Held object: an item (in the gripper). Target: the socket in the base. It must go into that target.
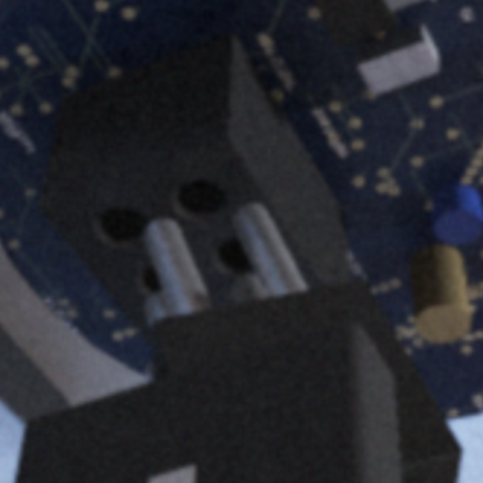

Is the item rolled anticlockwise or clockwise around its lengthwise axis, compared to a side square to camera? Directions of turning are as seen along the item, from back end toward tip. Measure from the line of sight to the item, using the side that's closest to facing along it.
clockwise
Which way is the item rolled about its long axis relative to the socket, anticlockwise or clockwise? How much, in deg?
clockwise, 29°
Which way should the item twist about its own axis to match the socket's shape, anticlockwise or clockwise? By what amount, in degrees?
anticlockwise, 29°
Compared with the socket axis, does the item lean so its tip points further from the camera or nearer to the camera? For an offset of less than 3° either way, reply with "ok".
further
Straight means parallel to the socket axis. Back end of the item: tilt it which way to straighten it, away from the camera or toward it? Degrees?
Away from the camera, 7°
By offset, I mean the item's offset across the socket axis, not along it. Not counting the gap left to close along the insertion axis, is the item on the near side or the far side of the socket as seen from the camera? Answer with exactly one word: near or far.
near
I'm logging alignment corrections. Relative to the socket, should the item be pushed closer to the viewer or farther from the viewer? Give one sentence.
It should be pushed farther from the viewer.
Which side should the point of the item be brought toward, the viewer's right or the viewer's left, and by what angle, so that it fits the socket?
The viewer's right, 18°
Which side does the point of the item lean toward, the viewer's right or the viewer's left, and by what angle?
The viewer's left, 18°
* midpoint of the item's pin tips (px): [204, 295]
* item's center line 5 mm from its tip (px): [220, 332]
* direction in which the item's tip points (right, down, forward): [-0.34, -0.51, 0.79]
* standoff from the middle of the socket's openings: 5 mm
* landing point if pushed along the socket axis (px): [207, 255]
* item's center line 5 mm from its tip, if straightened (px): [202, 338]
